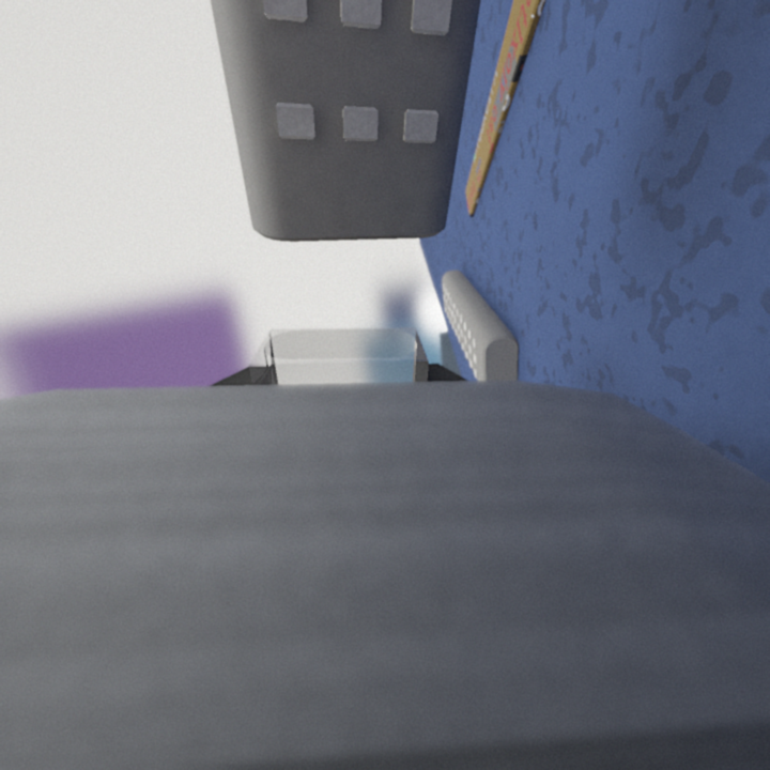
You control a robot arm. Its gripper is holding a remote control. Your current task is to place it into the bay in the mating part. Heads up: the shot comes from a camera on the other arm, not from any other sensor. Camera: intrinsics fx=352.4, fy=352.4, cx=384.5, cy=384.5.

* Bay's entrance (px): (342, 342)
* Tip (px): (351, 226)
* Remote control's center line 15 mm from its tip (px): (350, 133)
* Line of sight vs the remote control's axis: 73.4°
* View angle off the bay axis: 67.1°
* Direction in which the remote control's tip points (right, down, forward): [-0.05, 0.76, 0.65]
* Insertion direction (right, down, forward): [-0.01, 0.87, 0.50]
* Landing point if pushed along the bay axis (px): (355, 354)
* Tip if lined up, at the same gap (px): (335, 223)

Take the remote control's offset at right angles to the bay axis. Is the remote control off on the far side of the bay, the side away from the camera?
No

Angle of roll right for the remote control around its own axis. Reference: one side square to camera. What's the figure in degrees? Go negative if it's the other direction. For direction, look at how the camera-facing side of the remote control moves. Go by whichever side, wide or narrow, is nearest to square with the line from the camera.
9.0

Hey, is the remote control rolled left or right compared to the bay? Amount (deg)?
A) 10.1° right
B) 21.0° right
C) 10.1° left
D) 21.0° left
A

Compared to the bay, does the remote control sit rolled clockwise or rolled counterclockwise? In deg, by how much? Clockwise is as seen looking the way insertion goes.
10.1° counterclockwise

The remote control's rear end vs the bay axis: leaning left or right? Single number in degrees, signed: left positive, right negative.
-1.1

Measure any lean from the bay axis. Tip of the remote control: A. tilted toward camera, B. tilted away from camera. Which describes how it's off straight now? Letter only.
B

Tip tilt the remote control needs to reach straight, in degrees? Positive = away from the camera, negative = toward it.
-10.9°
